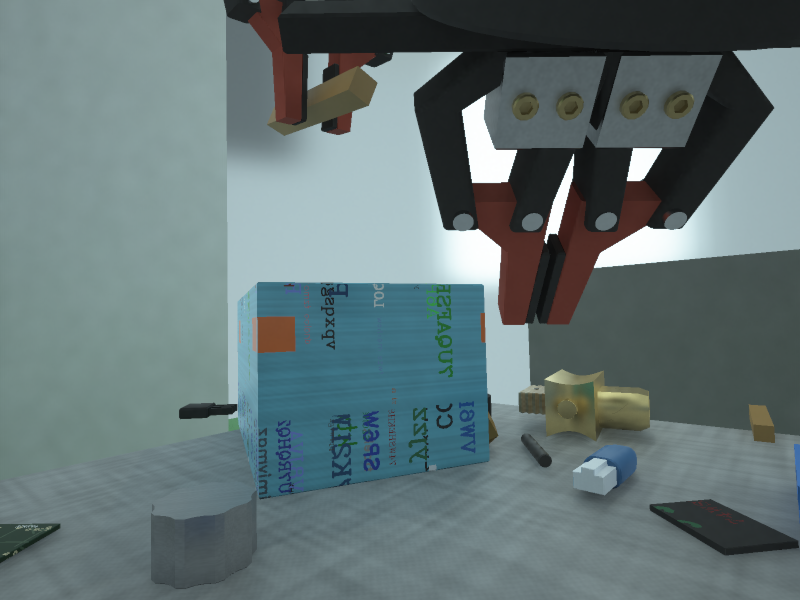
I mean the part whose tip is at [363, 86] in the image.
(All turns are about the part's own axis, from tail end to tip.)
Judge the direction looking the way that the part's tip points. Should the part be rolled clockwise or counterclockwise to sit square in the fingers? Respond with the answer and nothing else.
Clockwise

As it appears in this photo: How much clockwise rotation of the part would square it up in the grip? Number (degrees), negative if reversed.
-22
